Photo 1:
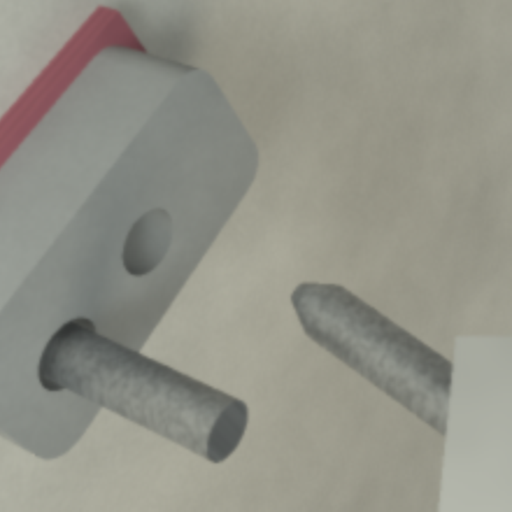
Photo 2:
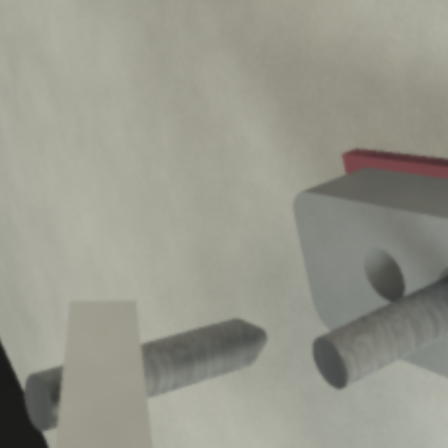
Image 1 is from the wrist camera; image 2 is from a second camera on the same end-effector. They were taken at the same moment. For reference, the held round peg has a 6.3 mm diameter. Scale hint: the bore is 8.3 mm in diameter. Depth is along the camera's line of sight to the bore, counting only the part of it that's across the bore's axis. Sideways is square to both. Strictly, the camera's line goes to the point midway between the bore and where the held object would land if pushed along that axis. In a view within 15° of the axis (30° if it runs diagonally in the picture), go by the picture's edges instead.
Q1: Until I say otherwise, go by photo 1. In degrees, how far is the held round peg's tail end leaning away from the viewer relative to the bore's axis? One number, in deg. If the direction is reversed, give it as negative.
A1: 8
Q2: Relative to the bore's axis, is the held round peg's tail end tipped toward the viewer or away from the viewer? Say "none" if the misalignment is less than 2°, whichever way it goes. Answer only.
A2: away
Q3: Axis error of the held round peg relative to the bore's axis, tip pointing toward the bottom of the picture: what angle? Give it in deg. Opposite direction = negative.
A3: -12
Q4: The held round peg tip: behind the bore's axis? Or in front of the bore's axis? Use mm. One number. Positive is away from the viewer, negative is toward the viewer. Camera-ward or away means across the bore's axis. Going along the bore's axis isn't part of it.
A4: -0.9
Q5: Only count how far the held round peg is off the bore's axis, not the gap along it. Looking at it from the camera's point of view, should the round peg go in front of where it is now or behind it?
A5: behind
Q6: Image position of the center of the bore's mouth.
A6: (148, 241)
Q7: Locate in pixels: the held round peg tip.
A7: (298, 291)
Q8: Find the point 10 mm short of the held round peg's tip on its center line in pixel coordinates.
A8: (367, 341)
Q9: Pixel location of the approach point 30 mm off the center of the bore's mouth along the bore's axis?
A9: (351, 323)
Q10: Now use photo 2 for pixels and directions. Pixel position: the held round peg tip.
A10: (261, 336)
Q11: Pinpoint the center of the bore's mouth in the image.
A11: (383, 274)
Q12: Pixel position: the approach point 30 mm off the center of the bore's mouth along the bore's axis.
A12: (219, 348)
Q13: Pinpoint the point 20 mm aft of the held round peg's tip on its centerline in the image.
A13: (147, 369)
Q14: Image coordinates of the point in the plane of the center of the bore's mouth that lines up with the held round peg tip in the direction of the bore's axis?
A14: (382, 281)
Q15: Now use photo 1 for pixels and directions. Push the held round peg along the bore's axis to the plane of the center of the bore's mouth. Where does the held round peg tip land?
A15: (147, 232)
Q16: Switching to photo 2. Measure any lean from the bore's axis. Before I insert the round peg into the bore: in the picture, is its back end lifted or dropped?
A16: Lifted
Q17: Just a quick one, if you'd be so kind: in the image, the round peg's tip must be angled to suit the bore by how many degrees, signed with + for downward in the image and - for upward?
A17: -6°
